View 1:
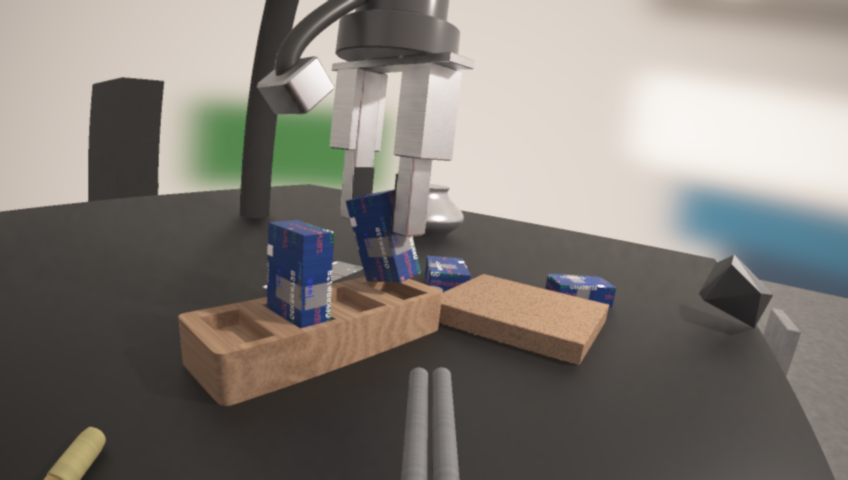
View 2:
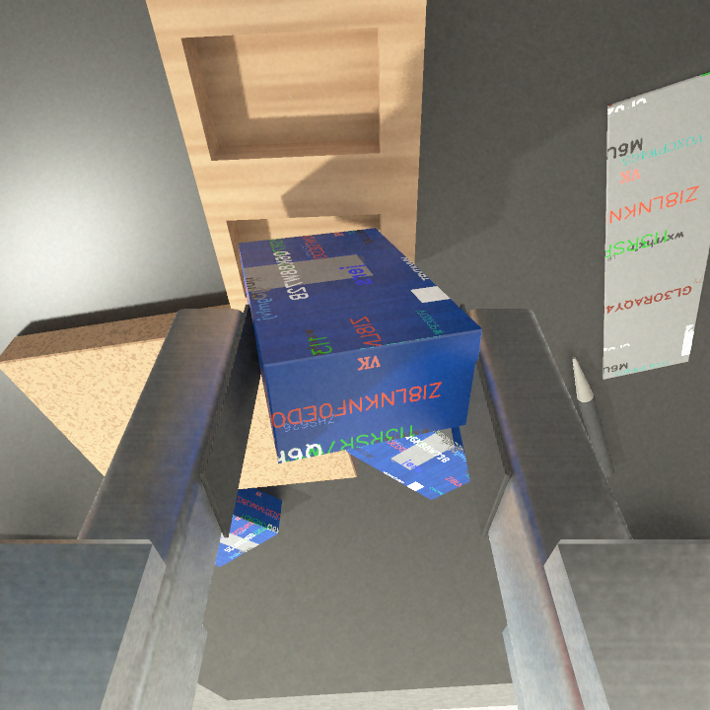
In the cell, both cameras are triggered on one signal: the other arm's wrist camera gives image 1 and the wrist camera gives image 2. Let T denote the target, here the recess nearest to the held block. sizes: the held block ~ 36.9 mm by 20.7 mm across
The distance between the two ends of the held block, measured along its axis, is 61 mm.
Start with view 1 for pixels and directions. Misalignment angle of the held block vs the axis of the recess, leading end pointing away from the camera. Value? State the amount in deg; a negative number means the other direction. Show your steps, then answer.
If it were straight, the held block would be seen about 73° from end-on
It's seen about 76° from end-on
Its back end leans 76 - 73 = 3° further from the camera, so its leading end points nearer to the camera
Answer: -3

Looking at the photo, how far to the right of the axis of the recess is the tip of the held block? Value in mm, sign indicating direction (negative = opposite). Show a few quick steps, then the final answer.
Leading end at x=393, y=277, recess at x=394, y=288
Gap along the axis ≈ 7.8 mm
Pushed straight in, it lands at x=392, y=287
Its miss has a component of 2.2 px to the left
Scale that way ≈ 1.39 px/mm
Offset = 2.2 / 1.39 = 1.6 mm
Answer: -1.6

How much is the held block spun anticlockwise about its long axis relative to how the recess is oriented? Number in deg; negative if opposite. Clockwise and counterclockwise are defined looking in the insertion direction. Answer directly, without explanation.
-3

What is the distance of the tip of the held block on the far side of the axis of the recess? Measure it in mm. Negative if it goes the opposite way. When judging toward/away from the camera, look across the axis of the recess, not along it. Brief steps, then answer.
View 1: leading end at x=393, y=277, recess at x=394, y=288
View 2: leading end at x=311, y=271, recess at x=308, y=258
Let g be the gap along the axis, d the offset away from view 1's camera, and s the offset to the right in view 1
s ≈ -1.6 mm
In view 1 it looks 7.5 mm out along the axis: 0.95 g + 0.32 d = 7.5
In view 2 it looks 1.3 mm across the axis (right is positive): 0.82 d - 0.57 s = 1.3
Solving: g = 7.7 mm, d = 0.5 mm
Answer: +0.5

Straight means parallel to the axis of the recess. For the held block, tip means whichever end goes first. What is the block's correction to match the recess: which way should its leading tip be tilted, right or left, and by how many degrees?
Left, 19 degrees

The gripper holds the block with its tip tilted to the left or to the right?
The tip is tilted to the right.
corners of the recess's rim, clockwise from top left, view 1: x=361, y=283, x=386, y=277, x=428, y=292, x=403, y=300
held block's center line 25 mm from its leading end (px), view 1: x=384, y=244
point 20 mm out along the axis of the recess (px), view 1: x=396, y=261
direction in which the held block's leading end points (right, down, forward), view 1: [0.23, 0.96, 0.16]
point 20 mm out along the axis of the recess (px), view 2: x=302, y=300
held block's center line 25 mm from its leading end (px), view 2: x=331, y=309
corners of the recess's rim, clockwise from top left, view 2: x=226, y=220, x=380, y=214, x=381, y=292, x=245, y=297
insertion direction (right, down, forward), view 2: [0.00, -0.68, 0.73]
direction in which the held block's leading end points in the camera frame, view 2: [-0.26, -0.50, 0.83]
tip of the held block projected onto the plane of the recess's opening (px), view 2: x=313, y=256

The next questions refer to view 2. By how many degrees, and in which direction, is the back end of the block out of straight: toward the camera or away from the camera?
14°, toward the camera

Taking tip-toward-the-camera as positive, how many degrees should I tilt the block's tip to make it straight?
14 degrees
